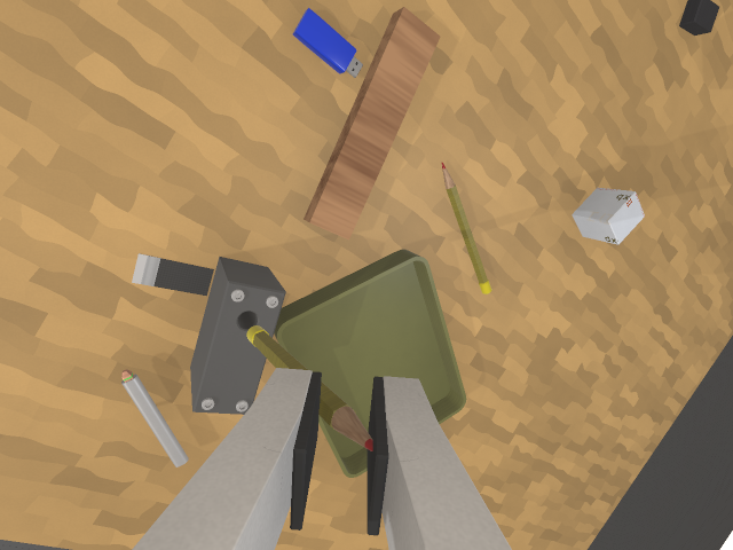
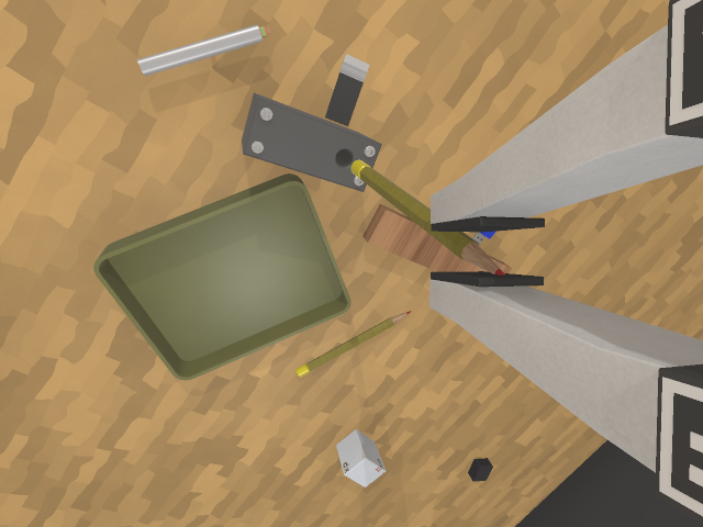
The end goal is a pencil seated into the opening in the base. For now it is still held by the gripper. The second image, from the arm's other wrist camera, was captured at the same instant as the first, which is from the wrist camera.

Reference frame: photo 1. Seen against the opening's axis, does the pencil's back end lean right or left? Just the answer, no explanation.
Right
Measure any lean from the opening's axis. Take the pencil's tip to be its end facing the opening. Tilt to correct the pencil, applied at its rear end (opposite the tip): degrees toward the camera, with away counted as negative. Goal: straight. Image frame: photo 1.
-7°
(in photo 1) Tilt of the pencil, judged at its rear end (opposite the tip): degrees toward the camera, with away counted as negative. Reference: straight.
7°
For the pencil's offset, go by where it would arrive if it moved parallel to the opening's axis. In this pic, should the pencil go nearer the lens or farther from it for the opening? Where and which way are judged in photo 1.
Farther
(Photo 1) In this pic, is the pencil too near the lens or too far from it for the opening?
Too near
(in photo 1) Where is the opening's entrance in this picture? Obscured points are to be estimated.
(248, 320)
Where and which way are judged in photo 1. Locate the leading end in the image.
(255, 333)
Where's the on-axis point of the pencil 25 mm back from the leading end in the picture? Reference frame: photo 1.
(272, 350)
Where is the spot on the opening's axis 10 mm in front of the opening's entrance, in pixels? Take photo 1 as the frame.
(251, 329)
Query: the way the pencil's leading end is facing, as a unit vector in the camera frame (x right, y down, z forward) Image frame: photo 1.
[-0.48, -0.12, 0.87]
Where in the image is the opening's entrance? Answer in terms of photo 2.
(344, 158)
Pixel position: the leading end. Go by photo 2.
(357, 166)
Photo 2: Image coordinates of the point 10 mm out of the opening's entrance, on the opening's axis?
(349, 162)
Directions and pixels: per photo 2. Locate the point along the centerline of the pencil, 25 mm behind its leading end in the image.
(381, 184)
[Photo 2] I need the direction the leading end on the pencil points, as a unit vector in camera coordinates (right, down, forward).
[-0.40, -0.49, 0.77]
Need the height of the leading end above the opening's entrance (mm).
18
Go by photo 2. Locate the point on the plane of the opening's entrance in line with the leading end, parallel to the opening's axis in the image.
(347, 159)
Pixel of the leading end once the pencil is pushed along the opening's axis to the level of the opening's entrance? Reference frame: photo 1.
(248, 317)
